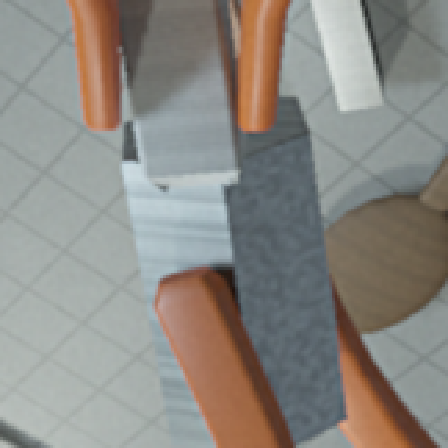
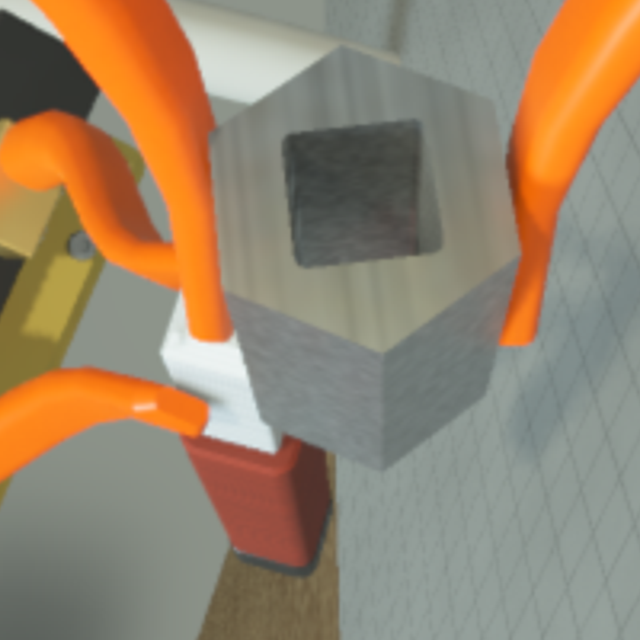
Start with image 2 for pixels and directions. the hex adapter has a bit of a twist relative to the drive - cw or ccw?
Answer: ccw
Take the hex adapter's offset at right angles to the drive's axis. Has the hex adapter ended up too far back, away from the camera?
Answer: No
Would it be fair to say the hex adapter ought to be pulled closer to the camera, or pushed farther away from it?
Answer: pushed
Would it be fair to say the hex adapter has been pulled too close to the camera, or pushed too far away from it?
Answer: pulled
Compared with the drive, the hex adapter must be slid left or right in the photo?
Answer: Left
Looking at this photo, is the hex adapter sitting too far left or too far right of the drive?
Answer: It's sitting too far right.
